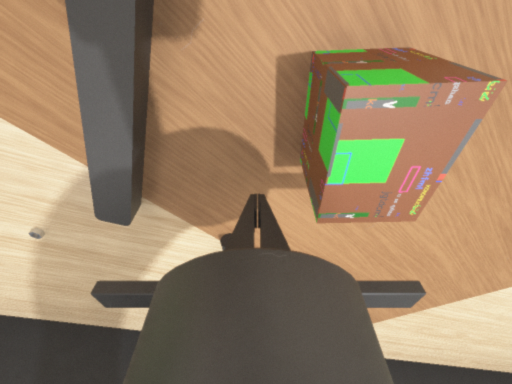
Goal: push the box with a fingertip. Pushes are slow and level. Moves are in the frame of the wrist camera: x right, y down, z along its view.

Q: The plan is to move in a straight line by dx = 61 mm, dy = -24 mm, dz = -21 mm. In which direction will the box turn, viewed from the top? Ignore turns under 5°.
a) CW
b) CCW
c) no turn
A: b

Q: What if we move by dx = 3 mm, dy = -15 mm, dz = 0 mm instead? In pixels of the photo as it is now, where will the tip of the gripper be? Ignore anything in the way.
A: (262, 178)

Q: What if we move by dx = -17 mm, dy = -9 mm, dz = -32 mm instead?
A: (222, 185)

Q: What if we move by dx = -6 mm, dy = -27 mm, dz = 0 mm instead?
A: (247, 157)

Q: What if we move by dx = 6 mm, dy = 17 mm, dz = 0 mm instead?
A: (267, 229)

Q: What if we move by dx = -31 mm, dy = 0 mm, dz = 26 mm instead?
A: (214, 200)

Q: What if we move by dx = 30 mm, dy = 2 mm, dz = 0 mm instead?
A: (305, 205)
